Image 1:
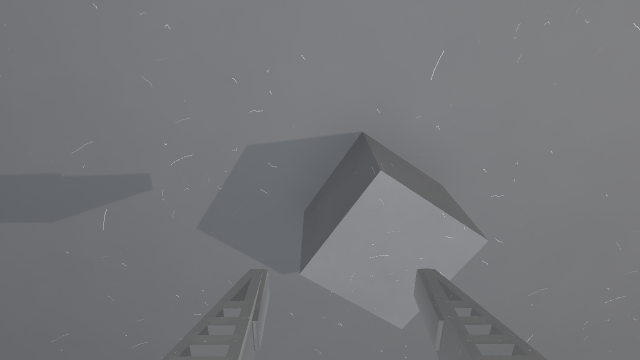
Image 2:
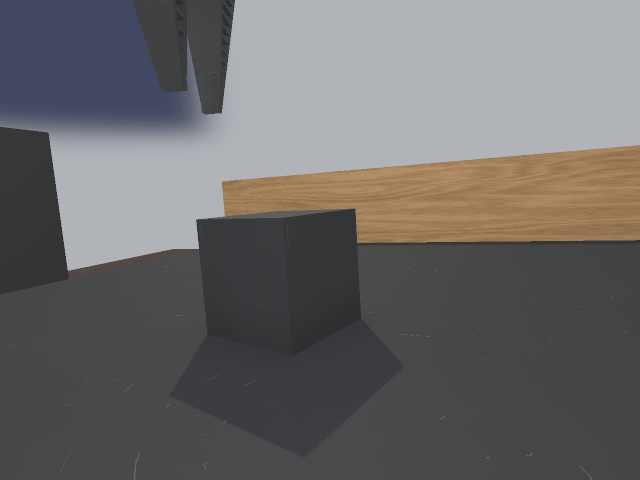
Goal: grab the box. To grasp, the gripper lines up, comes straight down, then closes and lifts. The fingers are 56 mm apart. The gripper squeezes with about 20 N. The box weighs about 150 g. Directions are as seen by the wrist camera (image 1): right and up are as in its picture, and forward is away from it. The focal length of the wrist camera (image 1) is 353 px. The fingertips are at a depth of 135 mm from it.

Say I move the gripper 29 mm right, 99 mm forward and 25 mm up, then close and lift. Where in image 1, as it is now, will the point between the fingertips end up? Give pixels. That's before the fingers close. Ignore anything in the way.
(376, 201)

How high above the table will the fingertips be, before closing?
61 mm

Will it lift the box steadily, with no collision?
No
